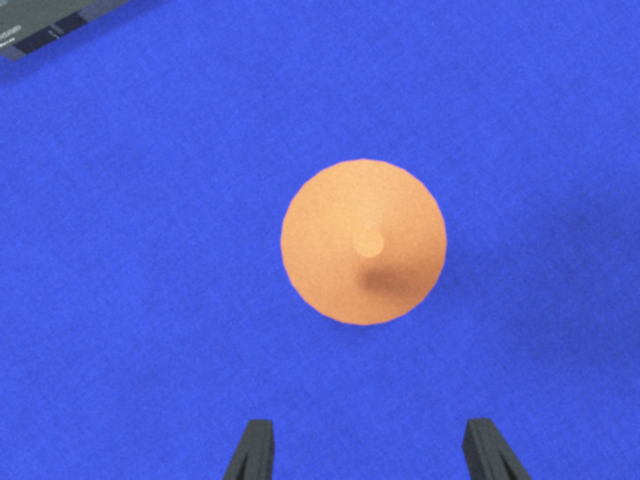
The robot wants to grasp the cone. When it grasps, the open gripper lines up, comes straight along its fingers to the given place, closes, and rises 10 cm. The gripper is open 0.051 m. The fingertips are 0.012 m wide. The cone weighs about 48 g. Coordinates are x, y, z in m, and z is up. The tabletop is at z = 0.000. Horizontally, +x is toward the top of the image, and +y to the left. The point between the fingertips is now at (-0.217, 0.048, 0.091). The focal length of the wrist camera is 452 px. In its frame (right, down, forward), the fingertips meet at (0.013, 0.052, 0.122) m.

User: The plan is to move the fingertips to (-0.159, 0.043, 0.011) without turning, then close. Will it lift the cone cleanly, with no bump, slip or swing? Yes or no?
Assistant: No

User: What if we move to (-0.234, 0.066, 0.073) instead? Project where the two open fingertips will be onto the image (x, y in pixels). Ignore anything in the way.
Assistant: (224, 461) and (388, 460)

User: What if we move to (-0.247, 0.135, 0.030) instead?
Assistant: (80, 439) and (204, 439)
